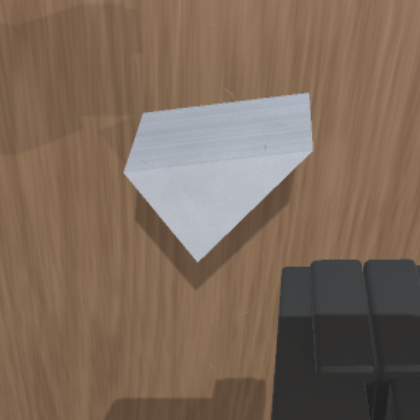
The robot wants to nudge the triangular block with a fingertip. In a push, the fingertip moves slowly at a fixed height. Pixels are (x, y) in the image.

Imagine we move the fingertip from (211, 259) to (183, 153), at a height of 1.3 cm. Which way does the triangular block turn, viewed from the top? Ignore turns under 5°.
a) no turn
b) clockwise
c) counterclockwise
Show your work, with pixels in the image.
In the image, it goes mostly up.
The center of mass is at (215, 165). Projected to the push's height, it's at (216, 154).
The push's line passes left of the center of mass.
Pushing up, left of the center of mass, turns it clockwise.
Answer: b
